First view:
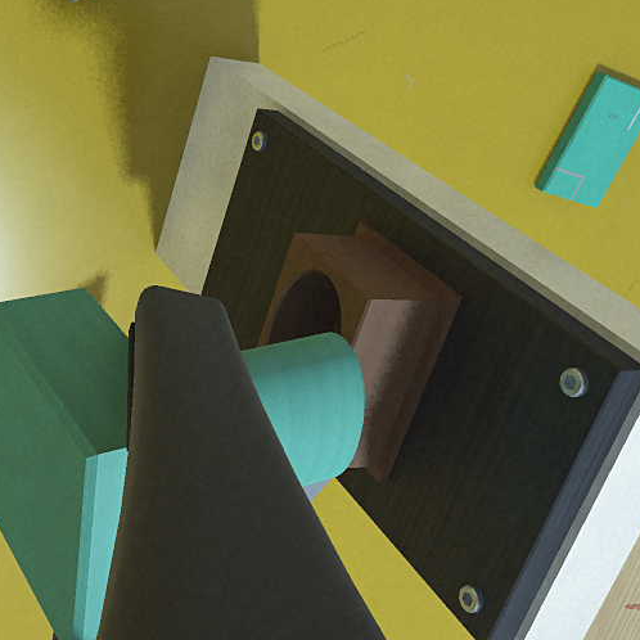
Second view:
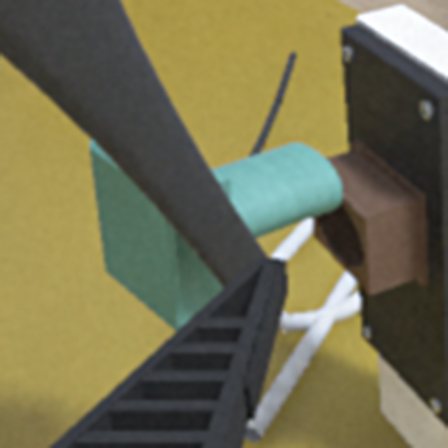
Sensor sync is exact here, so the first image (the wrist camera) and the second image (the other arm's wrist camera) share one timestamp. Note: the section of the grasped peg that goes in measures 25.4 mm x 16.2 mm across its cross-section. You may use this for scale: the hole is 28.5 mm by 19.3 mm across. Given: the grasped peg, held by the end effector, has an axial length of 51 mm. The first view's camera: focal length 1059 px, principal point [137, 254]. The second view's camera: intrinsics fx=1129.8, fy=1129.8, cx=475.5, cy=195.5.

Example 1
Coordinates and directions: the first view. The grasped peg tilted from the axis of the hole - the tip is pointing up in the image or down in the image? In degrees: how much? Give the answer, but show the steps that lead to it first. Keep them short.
Tip at [334, 404]
50 mm back along its center line: [34, 480]
If it were straight, that would be at [34, 412]
The difference has a component of 69.2 px down in the image
At about 7.53 px/mm, that's 69.2 / 7.53 = 9.2 mm
Its tail end leans asin(9.2 / 50) = 11° that way, so its tip points up in the image
Answer: Up, 11 deg
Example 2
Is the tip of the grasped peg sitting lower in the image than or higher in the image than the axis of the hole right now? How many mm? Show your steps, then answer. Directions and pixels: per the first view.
Tip at [334, 404], hole at [299, 349]
Gap along the axis ≈ 4.5 mm
Pushed straight in, it lands at [357, 404]
Its miss has a component of 55.2 px down in the image
Scale that way ≈ 6.13 px/mm
Offset = 55.2 / 6.13 = 9.0 mm
Answer: Lower, 9.0 mm
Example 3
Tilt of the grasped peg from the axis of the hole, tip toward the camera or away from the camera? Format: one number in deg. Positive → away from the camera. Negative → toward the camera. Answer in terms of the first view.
-2
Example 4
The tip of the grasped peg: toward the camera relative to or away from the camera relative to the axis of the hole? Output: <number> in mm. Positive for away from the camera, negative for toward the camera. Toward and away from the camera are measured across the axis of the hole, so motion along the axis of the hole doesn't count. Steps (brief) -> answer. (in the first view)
The first view: tip at [334, 404], hole at [299, 349]
The second view: tip at [315, 174], hole at [337, 228]
Let g be the gap along the axis, d the offset away from the first view's camera, and s the offset downward in the first view
s ≈ 9.0 mm
In the first view it looks -5.3 mm out along the axis: 0.81 g + 0.59 d - 0.02 s = -5.3
In the second view it looks -14.8 mm across the axis (down is positive): 1.0 d + 0.03 s = -14.8
Solving: g = 4.7 mm, d = -15.1 mm
Answer: -15.1
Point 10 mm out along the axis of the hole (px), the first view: [250, 349]
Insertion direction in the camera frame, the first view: [0.89, 0.04, 0.45]
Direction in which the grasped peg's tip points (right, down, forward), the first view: [0.89, -0.14, 0.43]
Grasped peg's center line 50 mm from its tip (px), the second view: [137, 238]
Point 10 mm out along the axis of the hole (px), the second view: [302, 240]
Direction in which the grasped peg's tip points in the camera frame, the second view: [0.72, -0.30, 0.62]
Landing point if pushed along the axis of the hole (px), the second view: [331, 169]
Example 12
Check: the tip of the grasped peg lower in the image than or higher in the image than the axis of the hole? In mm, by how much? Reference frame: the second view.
Higher, 15.0 mm
